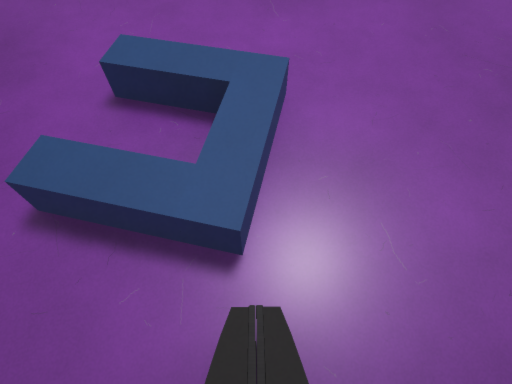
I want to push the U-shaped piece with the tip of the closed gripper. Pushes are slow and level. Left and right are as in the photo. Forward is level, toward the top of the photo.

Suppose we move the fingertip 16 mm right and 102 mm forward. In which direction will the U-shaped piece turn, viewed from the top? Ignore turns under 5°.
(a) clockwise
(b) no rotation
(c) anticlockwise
b

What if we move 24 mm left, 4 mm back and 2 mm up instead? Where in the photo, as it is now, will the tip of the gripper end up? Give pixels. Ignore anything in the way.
(167, 344)

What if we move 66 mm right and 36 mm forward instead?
(452, 214)

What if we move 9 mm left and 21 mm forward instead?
(226, 255)
